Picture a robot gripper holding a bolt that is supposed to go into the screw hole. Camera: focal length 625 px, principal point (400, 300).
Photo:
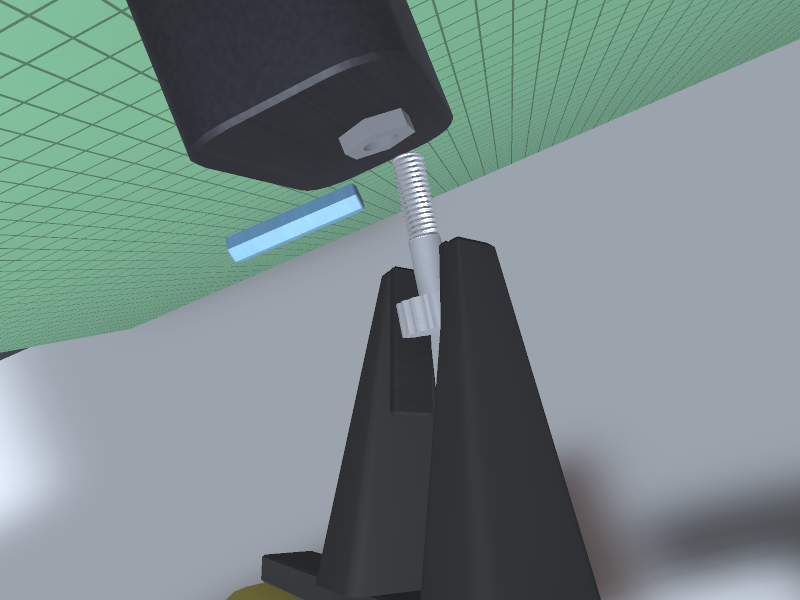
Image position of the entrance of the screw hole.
(380, 142)
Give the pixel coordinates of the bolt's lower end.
(407, 157)
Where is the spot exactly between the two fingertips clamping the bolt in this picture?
(434, 258)
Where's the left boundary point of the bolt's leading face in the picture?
(391, 161)
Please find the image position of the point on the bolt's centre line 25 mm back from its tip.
(435, 291)
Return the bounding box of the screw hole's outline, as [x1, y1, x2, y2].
[363, 134, 397, 150]
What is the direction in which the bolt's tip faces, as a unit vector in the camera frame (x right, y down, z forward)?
[-0.19, -0.97, 0.13]
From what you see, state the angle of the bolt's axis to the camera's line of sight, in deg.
70 deg
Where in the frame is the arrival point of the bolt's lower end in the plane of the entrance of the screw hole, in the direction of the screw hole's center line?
(399, 138)
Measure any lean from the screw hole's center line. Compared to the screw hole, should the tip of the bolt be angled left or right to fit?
Left.
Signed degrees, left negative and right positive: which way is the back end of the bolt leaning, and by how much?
-10°
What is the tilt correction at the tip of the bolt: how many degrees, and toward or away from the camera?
8° toward the camera
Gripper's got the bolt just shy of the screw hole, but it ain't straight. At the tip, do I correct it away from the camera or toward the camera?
Toward
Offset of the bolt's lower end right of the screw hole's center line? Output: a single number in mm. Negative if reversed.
3
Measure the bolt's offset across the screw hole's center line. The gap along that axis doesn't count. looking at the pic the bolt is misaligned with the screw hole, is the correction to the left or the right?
to the left
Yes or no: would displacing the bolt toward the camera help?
Yes
